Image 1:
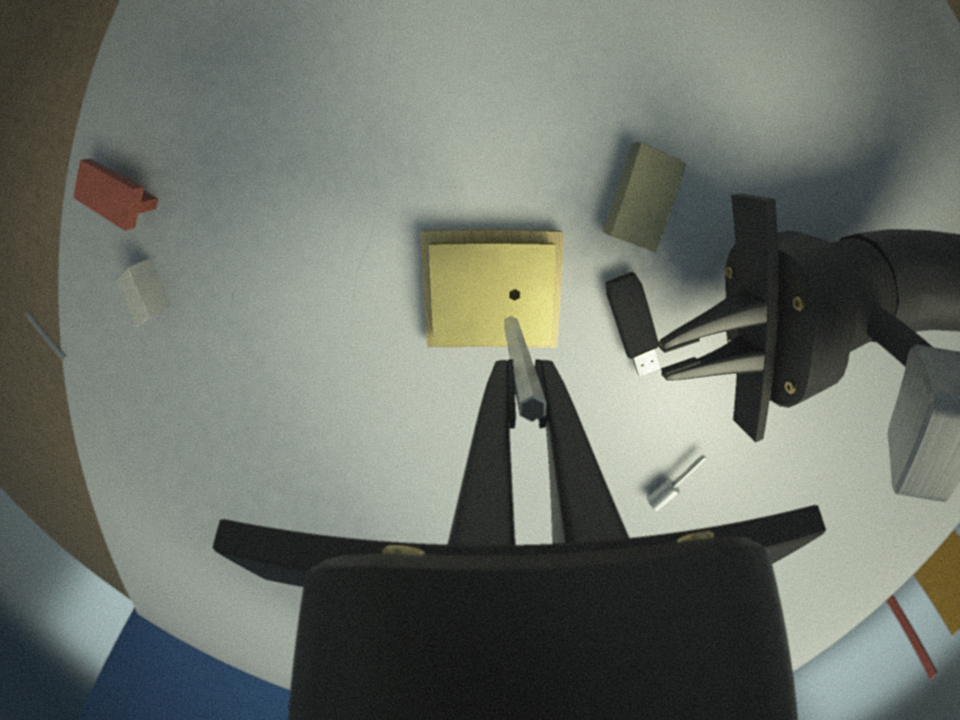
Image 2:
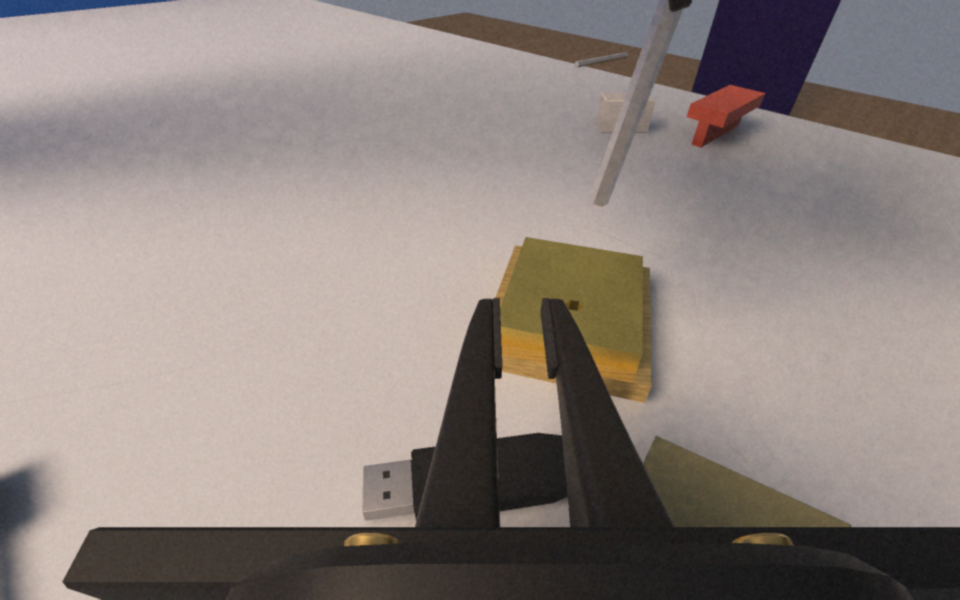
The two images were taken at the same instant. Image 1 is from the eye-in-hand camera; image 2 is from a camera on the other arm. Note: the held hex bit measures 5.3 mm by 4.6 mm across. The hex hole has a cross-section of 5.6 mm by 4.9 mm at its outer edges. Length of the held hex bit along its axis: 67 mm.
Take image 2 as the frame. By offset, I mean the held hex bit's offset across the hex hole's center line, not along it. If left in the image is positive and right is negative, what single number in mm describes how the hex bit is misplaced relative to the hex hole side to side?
-1 mm
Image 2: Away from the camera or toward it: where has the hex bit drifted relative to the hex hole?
Away from it
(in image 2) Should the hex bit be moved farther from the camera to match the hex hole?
No
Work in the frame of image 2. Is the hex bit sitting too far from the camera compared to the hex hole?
Yes
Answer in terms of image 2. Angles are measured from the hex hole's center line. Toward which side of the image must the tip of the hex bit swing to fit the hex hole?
Right
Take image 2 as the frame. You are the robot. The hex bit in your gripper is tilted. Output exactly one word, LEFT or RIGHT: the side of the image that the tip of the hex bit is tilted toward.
LEFT
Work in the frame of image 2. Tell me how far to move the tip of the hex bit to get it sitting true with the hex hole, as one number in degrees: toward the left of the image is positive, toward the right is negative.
-7.5°
